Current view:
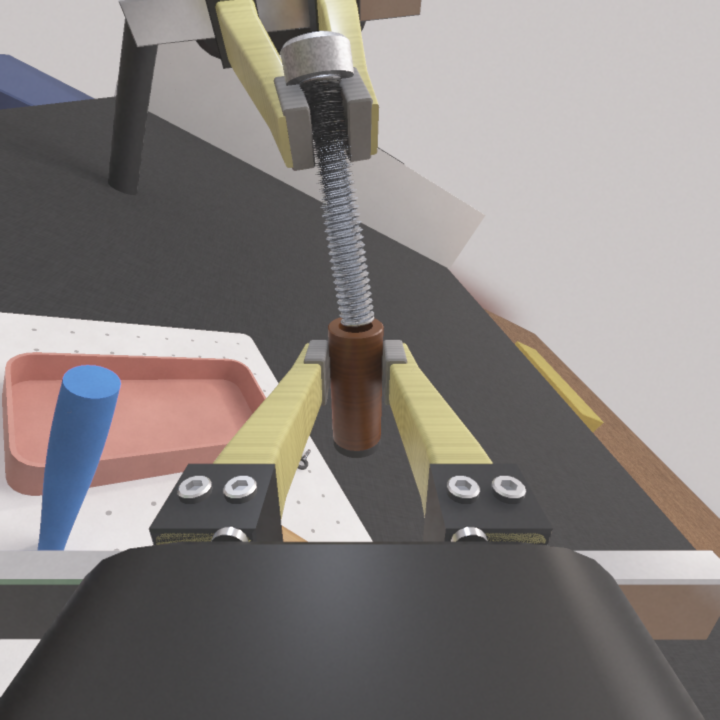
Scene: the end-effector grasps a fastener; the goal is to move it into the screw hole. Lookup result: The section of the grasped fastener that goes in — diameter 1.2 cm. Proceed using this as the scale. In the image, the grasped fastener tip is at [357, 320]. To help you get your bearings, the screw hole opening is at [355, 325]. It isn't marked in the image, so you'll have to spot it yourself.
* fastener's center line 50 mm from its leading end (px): [332, 160]
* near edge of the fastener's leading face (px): [357, 326]
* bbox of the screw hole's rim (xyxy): [338, 318, 372, 332]
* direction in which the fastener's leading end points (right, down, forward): [0.14, 0.90, 0.42]
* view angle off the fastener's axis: 71°
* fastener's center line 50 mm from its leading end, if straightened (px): [356, 158]
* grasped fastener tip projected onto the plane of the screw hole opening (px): [357, 330]
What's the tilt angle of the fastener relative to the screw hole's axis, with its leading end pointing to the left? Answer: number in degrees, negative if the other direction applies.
-8
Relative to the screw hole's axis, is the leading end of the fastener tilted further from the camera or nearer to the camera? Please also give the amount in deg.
nearer, 4°
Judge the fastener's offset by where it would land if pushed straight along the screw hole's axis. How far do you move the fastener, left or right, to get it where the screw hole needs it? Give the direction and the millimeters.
0.8 mm left
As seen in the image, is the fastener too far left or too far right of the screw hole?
Too far right
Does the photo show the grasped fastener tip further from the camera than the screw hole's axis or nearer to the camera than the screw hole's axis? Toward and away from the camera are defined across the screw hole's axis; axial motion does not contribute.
nearer
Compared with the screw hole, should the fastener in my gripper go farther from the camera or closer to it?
It should go farther from the camera.
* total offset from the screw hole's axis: 4.4 mm
